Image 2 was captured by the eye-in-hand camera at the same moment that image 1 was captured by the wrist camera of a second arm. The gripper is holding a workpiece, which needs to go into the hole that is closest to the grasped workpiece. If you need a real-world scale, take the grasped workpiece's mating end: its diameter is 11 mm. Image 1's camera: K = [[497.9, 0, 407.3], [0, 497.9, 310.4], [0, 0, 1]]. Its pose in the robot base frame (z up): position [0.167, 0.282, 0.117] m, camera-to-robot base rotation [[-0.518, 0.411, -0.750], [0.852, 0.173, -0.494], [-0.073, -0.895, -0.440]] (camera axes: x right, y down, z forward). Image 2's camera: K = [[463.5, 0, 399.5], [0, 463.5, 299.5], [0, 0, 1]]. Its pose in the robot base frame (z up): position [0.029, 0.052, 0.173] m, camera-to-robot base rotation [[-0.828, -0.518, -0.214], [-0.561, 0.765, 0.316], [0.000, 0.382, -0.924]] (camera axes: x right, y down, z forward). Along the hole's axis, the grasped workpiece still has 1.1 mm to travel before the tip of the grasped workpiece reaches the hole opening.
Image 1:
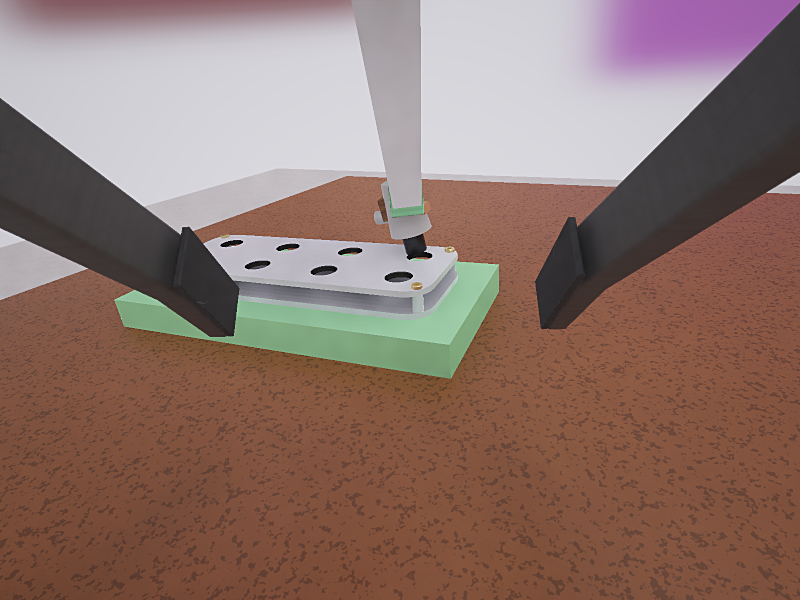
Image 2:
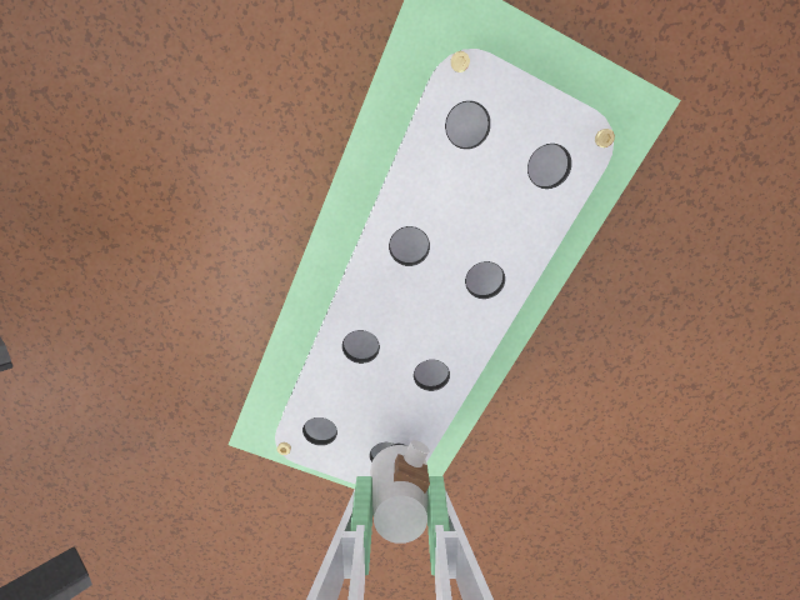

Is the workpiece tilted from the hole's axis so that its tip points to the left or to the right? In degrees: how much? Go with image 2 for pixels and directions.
1° left

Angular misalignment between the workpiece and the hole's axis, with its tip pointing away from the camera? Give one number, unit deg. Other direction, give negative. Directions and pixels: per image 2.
11

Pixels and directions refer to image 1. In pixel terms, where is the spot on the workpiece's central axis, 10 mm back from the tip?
(411, 232)

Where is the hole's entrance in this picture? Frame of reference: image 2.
(386, 455)

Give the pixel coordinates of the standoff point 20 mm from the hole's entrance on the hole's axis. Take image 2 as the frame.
(384, 495)

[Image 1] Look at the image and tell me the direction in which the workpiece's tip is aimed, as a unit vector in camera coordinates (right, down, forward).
[0.26, 0.87, 0.42]

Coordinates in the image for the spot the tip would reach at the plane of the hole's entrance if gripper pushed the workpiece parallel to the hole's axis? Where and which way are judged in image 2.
(398, 453)

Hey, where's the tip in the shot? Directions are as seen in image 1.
(416, 251)

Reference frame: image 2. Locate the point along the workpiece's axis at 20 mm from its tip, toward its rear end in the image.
(399, 486)

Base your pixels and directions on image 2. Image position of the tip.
(398, 455)

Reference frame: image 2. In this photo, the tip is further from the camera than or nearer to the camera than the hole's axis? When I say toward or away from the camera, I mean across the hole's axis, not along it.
nearer

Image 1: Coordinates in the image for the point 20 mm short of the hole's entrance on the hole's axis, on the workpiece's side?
(417, 217)

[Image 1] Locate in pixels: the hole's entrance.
(419, 256)

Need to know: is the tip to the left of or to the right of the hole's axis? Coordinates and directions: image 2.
right

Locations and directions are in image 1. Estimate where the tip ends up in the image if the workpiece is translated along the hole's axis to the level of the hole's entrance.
(416, 253)

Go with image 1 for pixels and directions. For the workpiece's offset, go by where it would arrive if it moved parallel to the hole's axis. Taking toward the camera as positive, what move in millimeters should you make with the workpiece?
4.8 mm
